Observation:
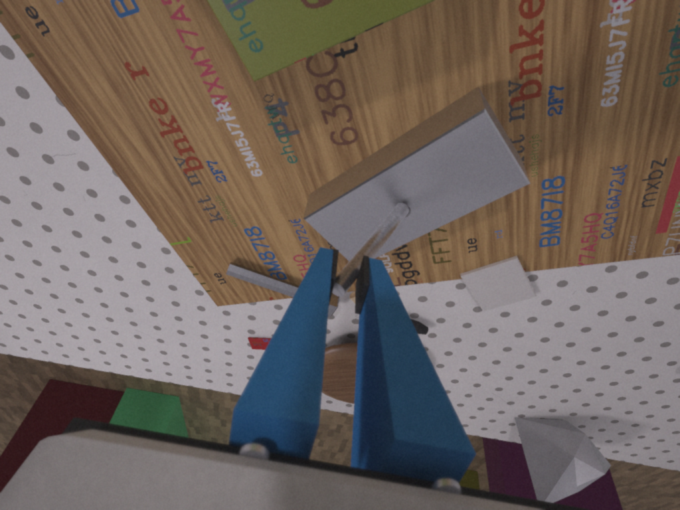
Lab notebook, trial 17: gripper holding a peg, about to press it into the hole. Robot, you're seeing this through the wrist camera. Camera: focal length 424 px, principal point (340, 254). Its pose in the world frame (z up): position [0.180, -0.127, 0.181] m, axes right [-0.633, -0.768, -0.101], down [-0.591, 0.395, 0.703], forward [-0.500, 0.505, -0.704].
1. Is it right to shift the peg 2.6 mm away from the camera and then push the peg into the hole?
No. Tilt the peg's rear end 23° right and 8° away from the camera, pivoting on its tip. Then make that move, and push it straight in.

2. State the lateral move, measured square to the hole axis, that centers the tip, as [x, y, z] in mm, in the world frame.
[-2.2, 1.4, 0.0]

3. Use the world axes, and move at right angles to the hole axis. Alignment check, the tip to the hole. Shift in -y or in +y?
+y

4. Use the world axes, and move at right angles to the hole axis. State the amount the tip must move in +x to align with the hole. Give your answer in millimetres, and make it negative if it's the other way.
-2.2

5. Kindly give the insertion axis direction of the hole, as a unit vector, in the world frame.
[0.00, 0.00, -1.00]

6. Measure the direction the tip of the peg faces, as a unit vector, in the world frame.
[-0.32, -0.26, -0.91]
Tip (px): (402, 209)
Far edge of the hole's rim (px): (402, 216)
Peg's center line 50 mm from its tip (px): (352, 270)
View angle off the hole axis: 39°
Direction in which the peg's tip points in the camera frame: [0.49, -0.55, 0.67]
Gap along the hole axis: 1.5 mm
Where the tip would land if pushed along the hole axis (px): (402, 207)
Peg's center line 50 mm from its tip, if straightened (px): (402, 289)
